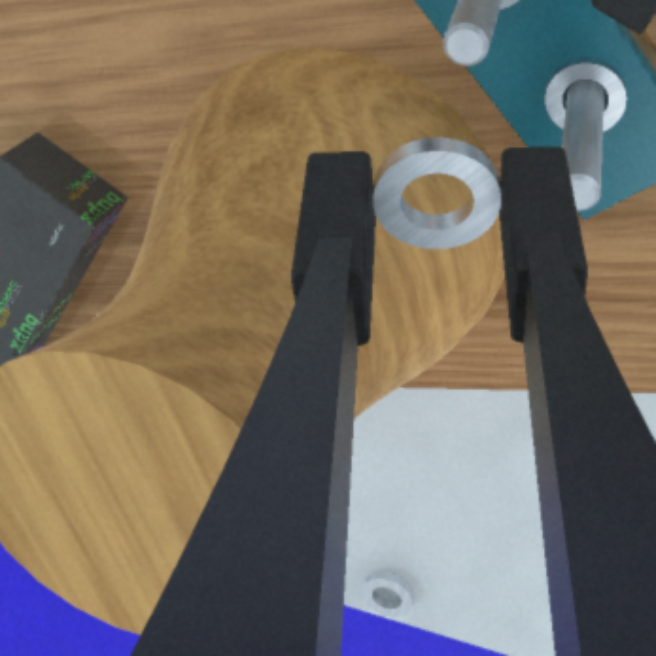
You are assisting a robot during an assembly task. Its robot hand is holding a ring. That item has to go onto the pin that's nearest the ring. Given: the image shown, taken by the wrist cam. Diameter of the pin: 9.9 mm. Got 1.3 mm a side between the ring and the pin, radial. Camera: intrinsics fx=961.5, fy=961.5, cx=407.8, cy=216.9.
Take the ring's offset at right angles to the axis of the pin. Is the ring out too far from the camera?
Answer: Yes

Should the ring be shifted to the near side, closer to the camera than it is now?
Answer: Yes

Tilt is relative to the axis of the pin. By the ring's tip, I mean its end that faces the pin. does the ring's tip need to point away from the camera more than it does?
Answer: yes

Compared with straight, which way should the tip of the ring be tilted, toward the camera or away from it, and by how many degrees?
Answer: Away from the camera, 4°

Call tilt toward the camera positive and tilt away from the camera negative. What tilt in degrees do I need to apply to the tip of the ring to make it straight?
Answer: -4°

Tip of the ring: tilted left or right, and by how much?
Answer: Left by 12°

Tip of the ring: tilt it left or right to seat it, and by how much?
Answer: Right by 12°

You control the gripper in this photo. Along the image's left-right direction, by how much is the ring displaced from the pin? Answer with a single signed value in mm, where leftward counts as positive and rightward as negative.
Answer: -3 mm

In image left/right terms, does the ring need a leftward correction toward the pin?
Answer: Yes
